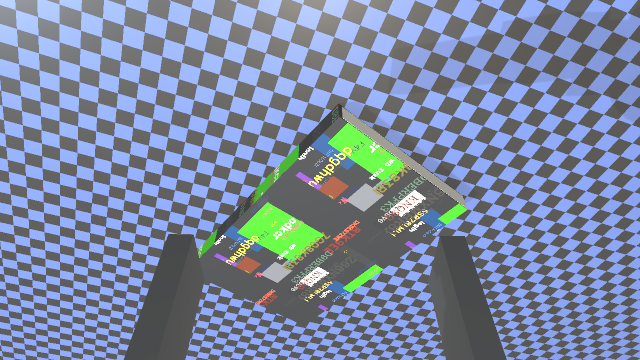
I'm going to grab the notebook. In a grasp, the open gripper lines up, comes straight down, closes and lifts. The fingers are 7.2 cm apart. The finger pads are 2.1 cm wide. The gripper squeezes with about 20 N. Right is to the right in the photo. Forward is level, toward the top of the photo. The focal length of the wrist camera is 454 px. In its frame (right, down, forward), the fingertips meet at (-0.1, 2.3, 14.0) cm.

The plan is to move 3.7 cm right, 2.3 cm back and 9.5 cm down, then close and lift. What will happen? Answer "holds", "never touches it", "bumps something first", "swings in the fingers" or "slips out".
bumps something first
